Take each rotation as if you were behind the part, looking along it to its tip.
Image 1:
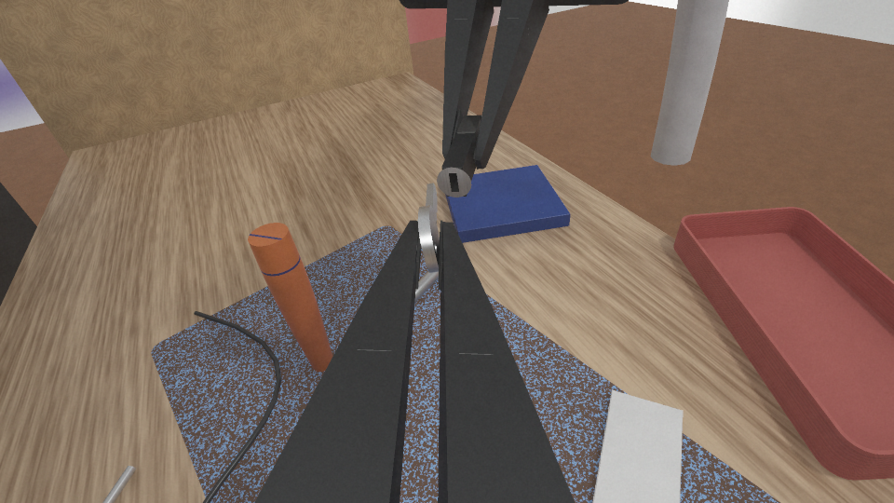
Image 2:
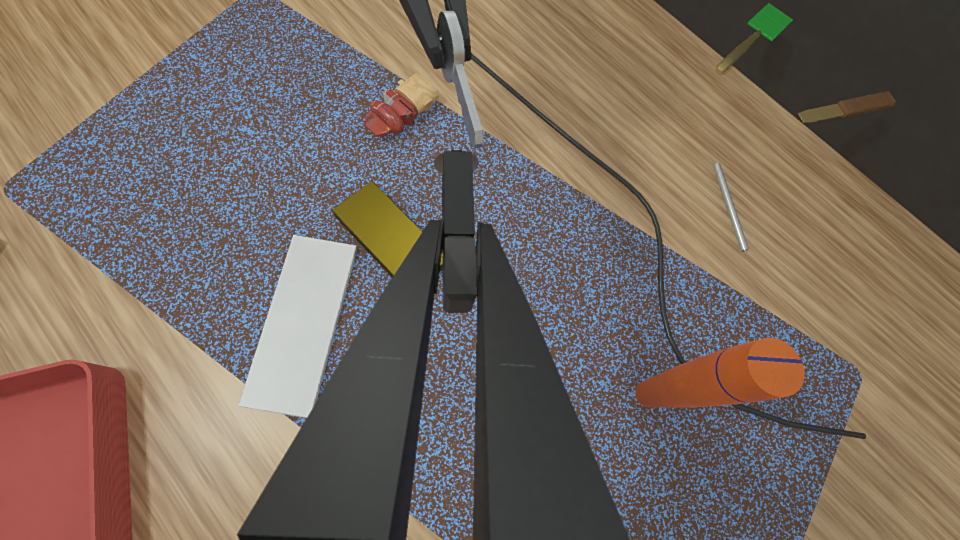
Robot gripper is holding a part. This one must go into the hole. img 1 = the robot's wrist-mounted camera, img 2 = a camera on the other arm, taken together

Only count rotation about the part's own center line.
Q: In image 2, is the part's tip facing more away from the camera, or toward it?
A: Toward

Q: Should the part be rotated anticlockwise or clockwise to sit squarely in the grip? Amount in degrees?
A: Clockwise, 14°

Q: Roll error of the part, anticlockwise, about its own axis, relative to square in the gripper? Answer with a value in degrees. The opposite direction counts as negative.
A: +14
